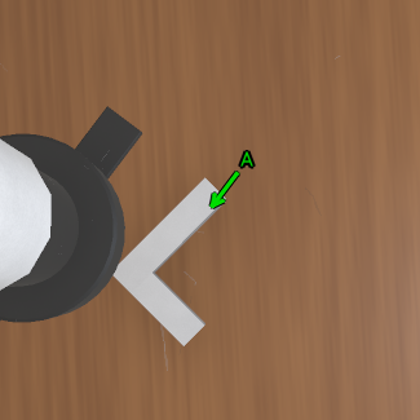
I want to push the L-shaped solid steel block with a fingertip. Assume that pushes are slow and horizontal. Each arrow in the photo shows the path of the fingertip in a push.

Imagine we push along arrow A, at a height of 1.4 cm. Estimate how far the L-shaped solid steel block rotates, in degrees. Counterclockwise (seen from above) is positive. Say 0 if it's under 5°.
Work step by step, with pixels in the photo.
The push goes from [236, 173] to [212, 205].
In the photo, it goes mostly down.
The center of mass is at [169, 262].
The push's line passes through the center of mass.
Pushing down, through the center of mass, slides it with almost no turn.
Answer: 0
